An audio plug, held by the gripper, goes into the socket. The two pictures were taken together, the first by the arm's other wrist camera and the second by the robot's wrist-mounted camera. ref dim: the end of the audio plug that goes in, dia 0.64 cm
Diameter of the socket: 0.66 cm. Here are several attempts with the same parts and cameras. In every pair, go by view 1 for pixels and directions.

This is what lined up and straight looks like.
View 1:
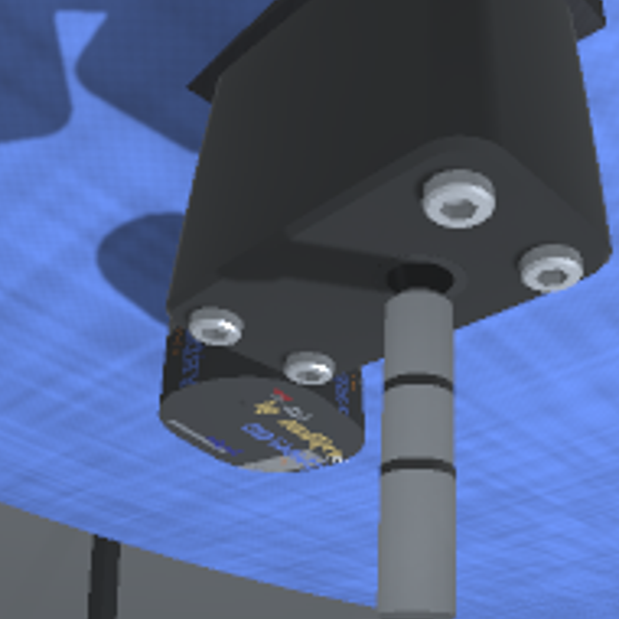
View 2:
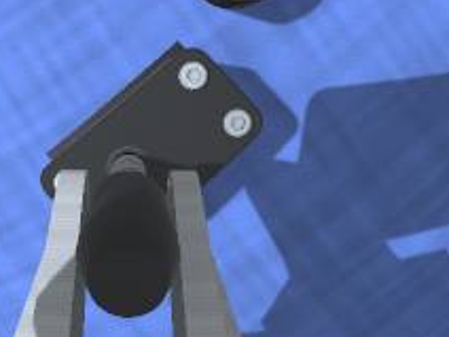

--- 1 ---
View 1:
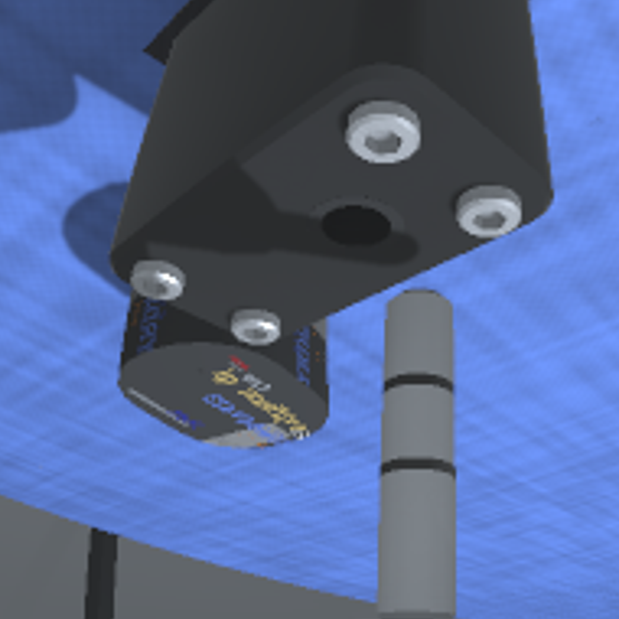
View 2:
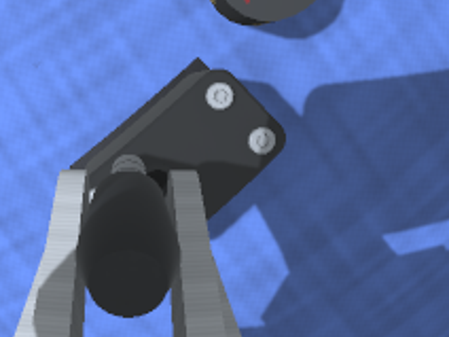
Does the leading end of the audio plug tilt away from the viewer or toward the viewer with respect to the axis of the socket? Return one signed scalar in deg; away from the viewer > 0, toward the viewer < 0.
0
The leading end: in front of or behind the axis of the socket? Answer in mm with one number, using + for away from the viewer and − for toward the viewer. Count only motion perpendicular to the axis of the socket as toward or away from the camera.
4.1
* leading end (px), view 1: (419, 300)
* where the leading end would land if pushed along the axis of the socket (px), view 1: (420, 253)
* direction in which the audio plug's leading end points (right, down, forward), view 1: [0.00, -0.86, 0.52]
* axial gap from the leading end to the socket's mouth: 5.3 mm

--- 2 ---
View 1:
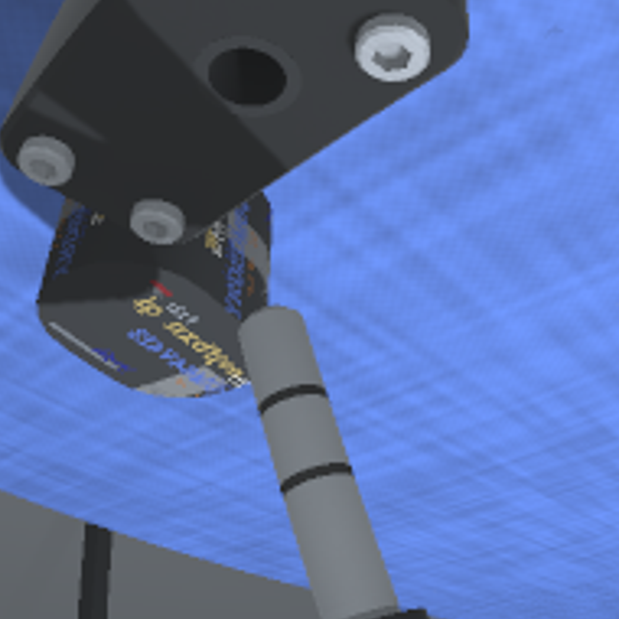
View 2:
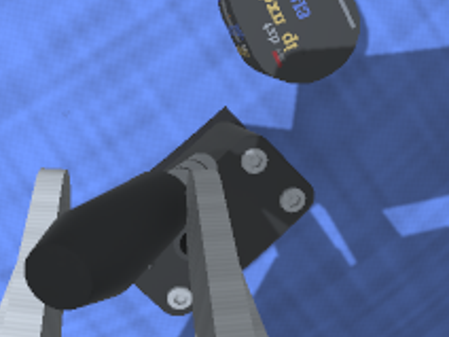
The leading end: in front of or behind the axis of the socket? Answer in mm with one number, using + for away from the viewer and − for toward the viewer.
19.2
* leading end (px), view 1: (268, 318)
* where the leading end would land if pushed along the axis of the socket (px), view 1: (281, 222)
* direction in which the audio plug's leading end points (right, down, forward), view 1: [-0.34, -0.80, 0.49]
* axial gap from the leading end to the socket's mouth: 11.3 mm

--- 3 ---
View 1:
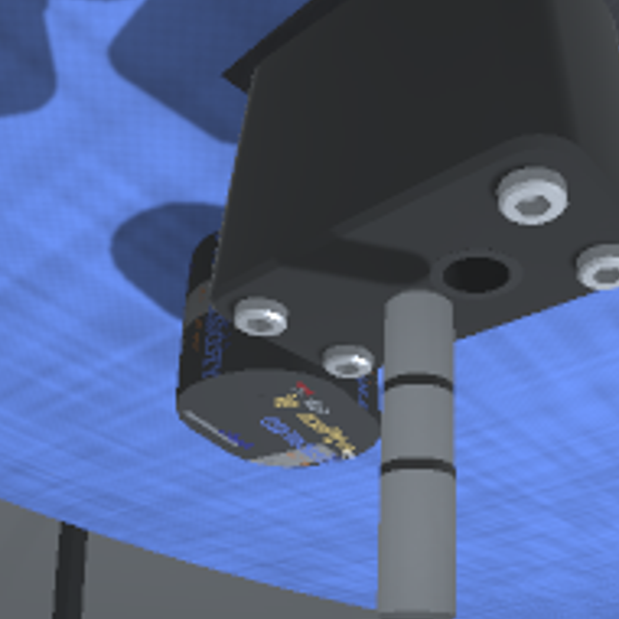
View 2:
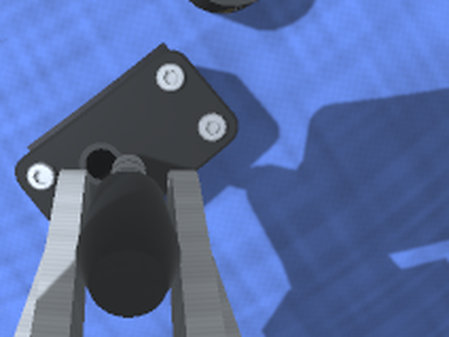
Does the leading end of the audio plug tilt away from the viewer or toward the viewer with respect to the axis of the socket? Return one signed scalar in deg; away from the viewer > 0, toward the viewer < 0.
0
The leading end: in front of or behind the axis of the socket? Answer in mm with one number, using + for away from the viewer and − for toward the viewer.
-0.6
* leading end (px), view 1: (419, 300)
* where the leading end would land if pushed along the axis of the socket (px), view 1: (419, 272)
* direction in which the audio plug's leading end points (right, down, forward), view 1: [0.00, -0.86, 0.52]
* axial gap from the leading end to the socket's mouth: 3.1 mm

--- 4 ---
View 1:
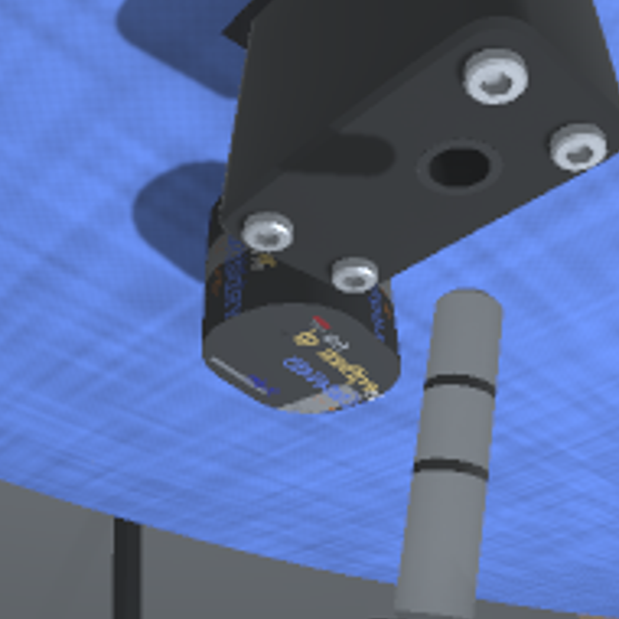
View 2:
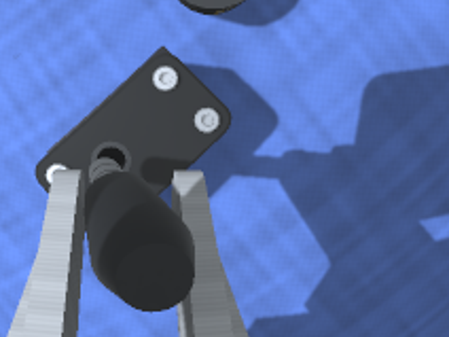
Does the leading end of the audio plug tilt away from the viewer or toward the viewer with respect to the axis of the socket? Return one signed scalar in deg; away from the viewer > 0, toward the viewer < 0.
0
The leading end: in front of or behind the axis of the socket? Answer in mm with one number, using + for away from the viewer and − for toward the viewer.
0.0
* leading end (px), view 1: (470, 299)
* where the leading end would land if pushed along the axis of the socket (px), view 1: (459, 168)
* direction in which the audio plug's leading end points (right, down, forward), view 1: [0.12, -0.86, 0.50]
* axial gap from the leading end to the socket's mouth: 16.0 mm

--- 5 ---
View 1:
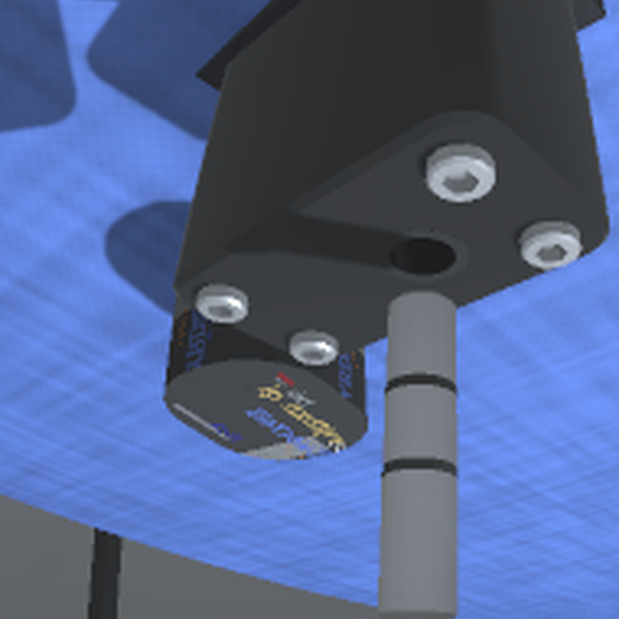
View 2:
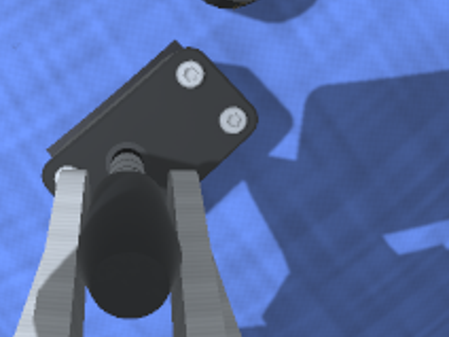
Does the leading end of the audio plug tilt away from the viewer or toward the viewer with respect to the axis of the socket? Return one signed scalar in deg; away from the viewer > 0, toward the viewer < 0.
0
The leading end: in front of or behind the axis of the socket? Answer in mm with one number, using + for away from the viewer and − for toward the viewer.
-0.1
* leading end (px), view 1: (422, 301)
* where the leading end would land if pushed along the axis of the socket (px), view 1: (423, 256)
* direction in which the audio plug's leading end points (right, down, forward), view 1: [0.01, -0.85, 0.52]
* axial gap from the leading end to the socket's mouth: 5.1 mm
